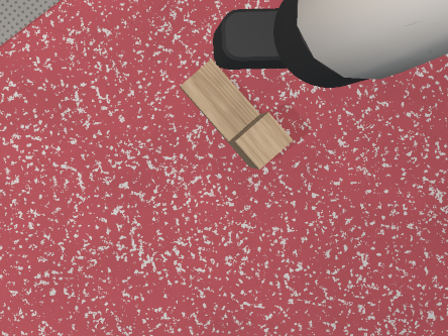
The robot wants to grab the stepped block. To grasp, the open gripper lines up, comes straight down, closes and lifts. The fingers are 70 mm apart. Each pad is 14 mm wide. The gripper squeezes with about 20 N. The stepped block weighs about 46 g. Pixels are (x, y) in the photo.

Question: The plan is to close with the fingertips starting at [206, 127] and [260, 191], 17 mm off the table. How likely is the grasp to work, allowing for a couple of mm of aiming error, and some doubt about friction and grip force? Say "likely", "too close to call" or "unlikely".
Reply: too close to call
